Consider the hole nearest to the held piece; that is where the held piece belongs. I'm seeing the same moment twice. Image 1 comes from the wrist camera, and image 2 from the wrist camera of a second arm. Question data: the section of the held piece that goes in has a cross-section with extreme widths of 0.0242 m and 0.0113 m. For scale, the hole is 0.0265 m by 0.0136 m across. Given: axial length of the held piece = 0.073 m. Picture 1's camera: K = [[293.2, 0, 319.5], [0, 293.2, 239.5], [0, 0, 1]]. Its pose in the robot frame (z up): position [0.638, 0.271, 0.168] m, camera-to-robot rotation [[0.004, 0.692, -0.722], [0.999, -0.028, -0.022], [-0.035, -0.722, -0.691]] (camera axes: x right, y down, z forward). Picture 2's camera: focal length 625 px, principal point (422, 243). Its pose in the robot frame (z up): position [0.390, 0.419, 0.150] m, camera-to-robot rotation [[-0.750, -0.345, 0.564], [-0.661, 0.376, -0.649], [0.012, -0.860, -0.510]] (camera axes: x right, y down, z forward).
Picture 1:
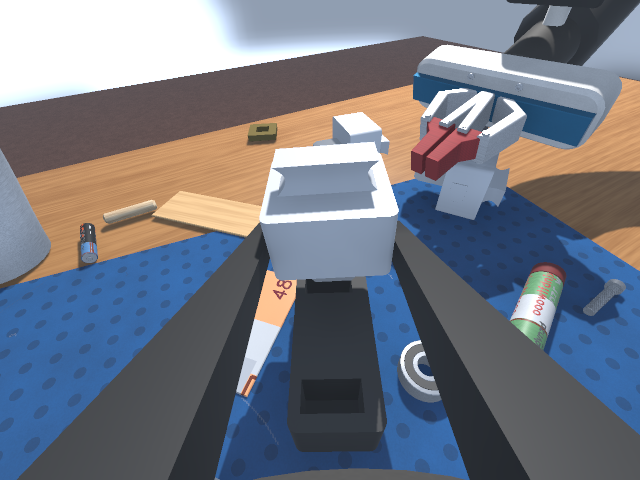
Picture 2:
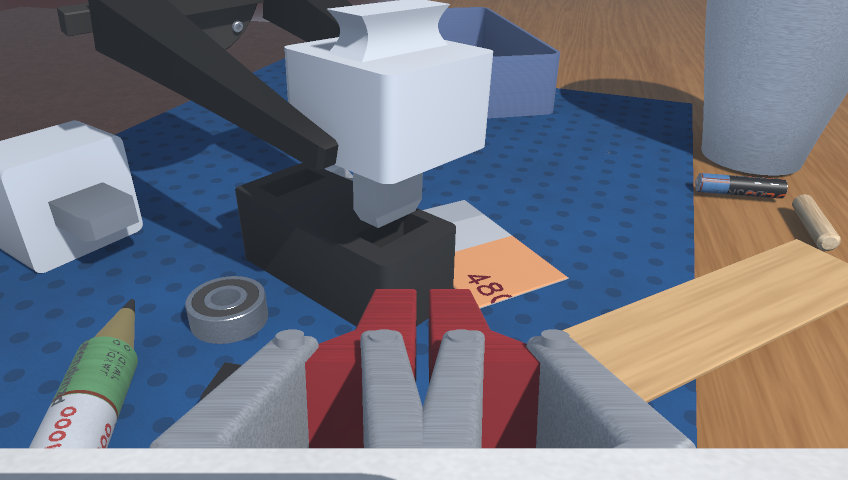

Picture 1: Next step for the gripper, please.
Tilt the held piece's top 2.4° right, pivoting on its tip. Shift the held piece 3 mm left. Then guide it straight in.

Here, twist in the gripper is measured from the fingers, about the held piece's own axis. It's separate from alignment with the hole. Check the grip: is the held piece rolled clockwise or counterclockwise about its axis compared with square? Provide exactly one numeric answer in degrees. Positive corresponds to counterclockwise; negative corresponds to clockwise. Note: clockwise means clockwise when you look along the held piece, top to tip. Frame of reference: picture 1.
0.0
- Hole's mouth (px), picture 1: (328, 283)
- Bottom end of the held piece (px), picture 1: (333, 274)
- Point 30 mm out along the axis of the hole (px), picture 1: (327, 246)
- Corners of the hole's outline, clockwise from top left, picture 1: (305, 274), (350, 273), (352, 292), (304, 293)
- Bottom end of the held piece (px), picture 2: (388, 215)
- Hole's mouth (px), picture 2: (392, 228)
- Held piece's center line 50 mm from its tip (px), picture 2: (390, 79)
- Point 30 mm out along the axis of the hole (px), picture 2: (391, 154)
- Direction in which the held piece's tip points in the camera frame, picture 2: [-0.04, 0.87, 0.48]
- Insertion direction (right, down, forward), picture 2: [-0.01, 0.86, 0.51]
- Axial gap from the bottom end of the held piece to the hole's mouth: 7 mm
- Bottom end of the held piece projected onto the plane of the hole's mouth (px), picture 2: (388, 231)
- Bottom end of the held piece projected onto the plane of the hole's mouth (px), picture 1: (333, 282)
